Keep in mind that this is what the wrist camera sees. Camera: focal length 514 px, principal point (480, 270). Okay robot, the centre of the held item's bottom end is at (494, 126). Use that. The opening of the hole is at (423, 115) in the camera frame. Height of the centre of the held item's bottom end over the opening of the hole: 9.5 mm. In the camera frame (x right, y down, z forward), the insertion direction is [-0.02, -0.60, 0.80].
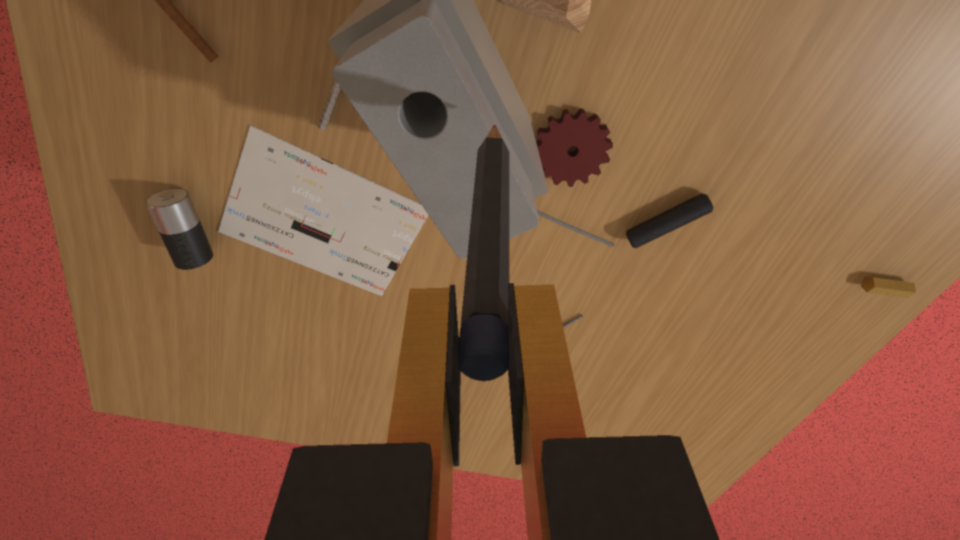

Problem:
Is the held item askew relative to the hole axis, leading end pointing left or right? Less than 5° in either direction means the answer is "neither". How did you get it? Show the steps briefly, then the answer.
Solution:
Leading end at (494, 126)
50 mm back along its center line: (490, 208)
If it were straight, that would be at (501, 196)
The difference has a component of 10.0 px left
At about 3.71 px/mm, that's 10.0 / 3.71 = 2.7 mm
Its back end leans asin(2.7 / 50) = 3° that way, so its leading end points right
So: neither
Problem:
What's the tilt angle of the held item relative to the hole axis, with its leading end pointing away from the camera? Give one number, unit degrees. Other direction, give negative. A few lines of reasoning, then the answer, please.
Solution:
If it were straight, the held item would be seen about 21° from end-on
It's seen about 25° from end-on
Its back end leans 25 - 21 = 4° farther from the camera, so its leading end points closer to the camera
So: -4
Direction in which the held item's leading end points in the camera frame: [0.04, -0.66, 0.75]
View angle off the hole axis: 21°
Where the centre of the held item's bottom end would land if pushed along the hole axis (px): (493, 116)
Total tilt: 5°
